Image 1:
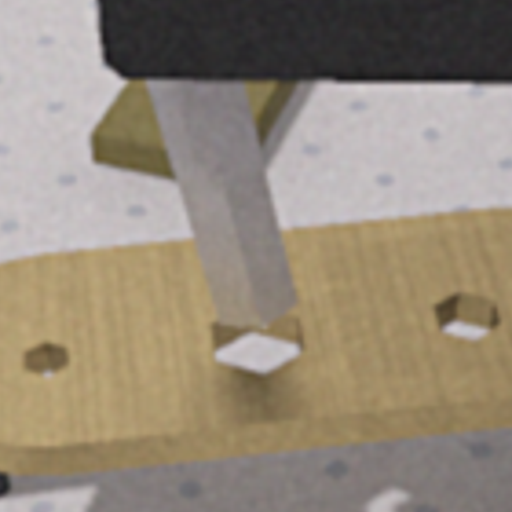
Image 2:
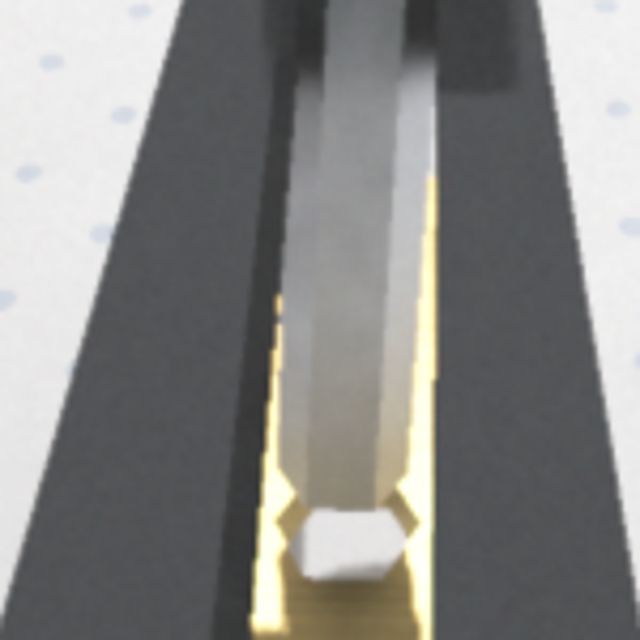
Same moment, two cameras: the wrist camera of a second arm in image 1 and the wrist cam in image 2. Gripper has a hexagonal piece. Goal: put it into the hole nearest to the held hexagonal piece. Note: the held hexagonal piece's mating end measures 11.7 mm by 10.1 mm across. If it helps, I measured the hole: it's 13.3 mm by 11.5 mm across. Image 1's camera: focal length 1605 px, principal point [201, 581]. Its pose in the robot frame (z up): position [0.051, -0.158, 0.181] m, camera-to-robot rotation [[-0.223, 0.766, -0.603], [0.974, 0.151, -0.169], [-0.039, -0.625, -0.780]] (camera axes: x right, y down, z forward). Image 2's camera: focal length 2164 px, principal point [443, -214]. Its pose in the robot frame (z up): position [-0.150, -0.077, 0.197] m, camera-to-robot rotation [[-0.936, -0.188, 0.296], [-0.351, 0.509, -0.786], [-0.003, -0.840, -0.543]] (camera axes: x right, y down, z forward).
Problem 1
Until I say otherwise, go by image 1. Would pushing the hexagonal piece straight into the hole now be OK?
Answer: No. Tilt the hexagonal piece's back end 11.4 degrees right and 2.0 degrees towards the camera, pivoting on its lower end. Then slide it straight in.
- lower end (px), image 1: [256, 303]
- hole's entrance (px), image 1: [257, 336]
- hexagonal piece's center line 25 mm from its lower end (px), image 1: [210, 135]
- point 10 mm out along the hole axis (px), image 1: [256, 276]
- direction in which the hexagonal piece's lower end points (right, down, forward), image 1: [0.23, 0.64, 0.74]
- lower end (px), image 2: [341, 476]
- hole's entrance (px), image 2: [347, 522]
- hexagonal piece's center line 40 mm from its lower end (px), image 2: [363, 70]
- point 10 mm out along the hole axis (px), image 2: [344, 445]
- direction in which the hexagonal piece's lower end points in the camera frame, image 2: [-0.06, 0.93, 0.37]
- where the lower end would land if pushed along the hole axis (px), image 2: [343, 521]
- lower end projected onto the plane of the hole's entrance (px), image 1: [257, 338]

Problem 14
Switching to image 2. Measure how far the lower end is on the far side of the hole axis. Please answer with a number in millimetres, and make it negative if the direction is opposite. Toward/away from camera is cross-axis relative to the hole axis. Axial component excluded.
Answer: 0
